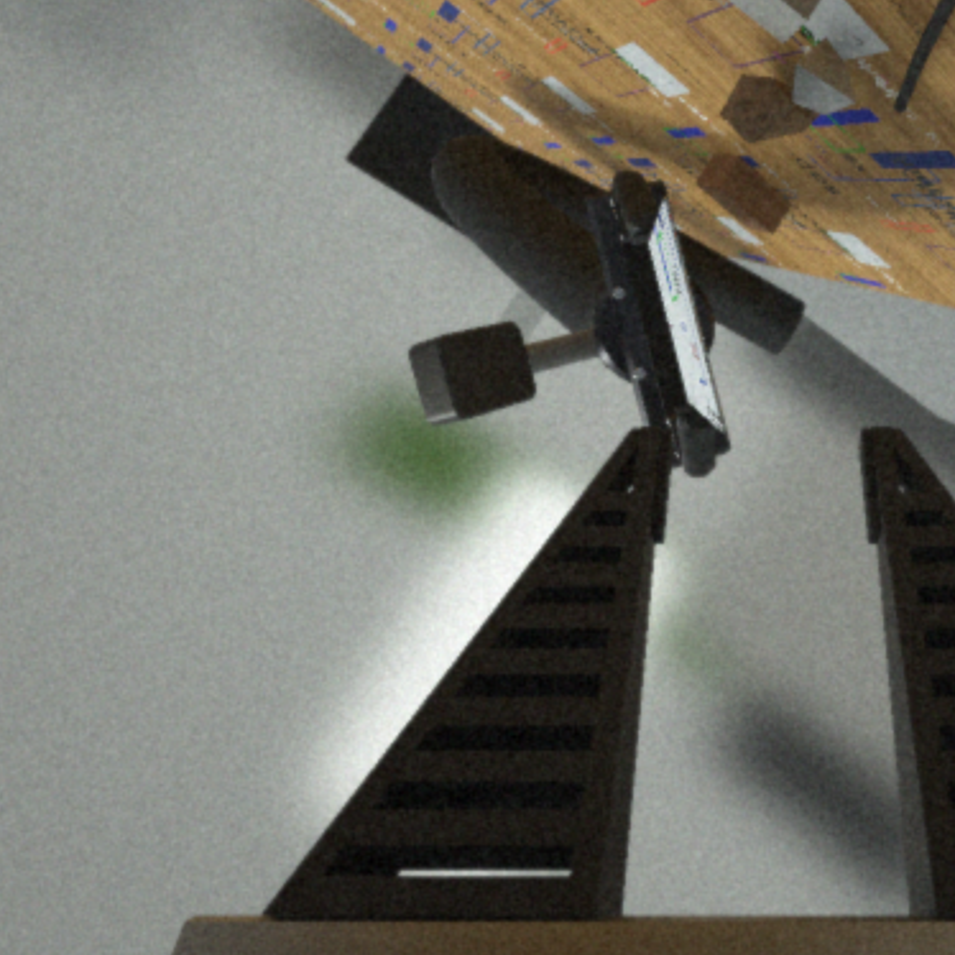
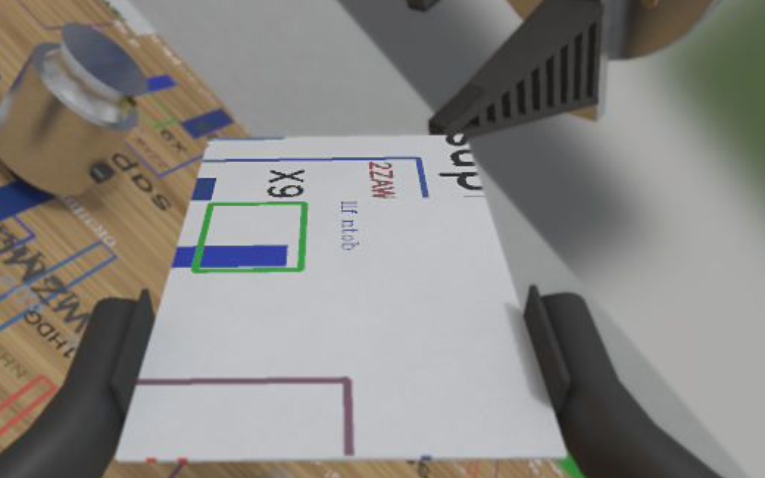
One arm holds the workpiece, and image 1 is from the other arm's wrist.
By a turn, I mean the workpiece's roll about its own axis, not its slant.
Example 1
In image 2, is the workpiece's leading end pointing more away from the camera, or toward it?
Away
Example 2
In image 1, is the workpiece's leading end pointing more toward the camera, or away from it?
Toward
